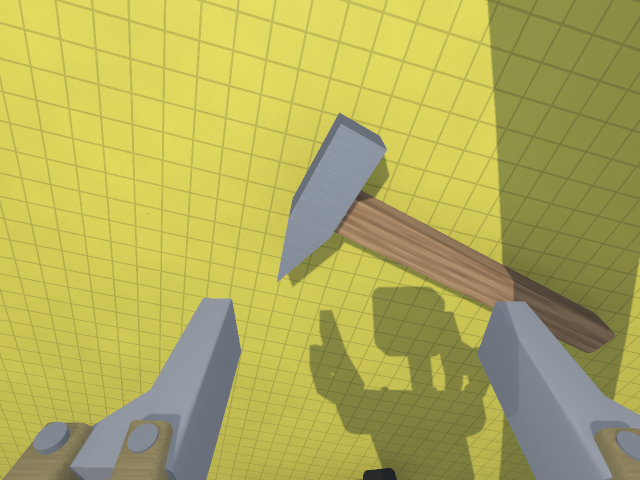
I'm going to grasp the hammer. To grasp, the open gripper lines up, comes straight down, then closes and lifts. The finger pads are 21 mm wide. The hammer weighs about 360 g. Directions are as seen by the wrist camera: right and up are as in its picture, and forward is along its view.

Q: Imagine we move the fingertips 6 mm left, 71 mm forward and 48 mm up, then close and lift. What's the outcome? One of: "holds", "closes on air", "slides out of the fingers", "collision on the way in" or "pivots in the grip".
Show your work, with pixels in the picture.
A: Open fingertips: [260, 190] and [401, 191]
Their height above the table: 21 mm
Way in: clear.
The fingers overlap it by 3 mm from their tips.
Width at the pads: 36 mm
Once gripped, the pads press on it head-on.
Weight: about 360 g
Center of mass: [346, 206], 15 mm horizontally from the middle of where it's gripped
The pads can hold that.
Answer: holds
